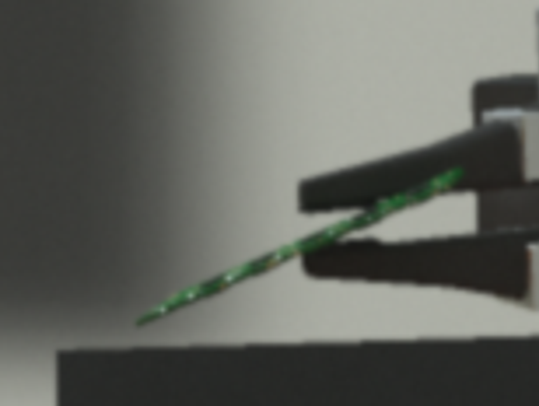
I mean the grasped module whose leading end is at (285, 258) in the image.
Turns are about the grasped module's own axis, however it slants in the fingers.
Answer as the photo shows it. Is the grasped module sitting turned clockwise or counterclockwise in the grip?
counterclockwise
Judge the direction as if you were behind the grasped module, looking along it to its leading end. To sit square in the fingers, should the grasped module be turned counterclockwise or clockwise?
counterclockwise
